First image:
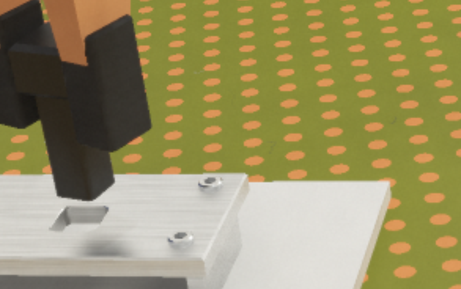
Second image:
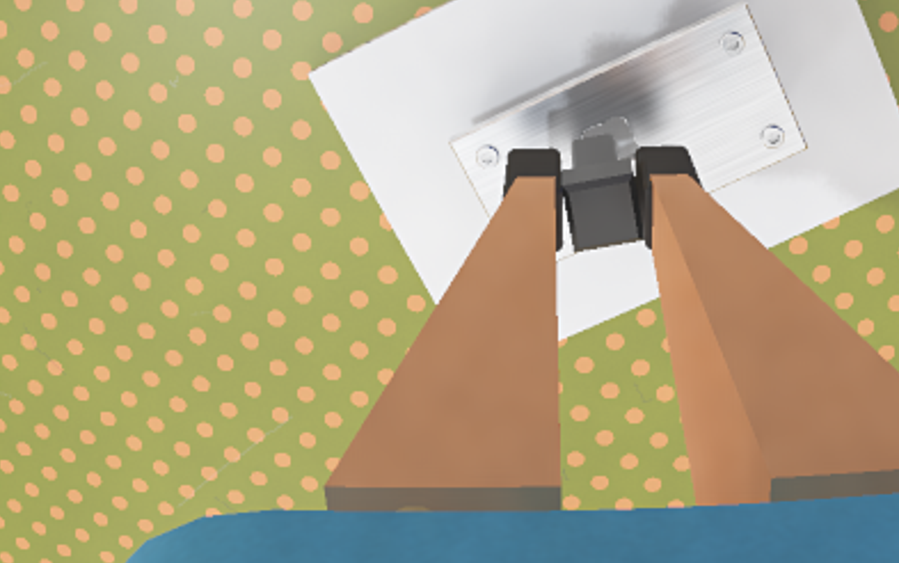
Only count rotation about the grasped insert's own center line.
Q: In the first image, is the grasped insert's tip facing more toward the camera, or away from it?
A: Away
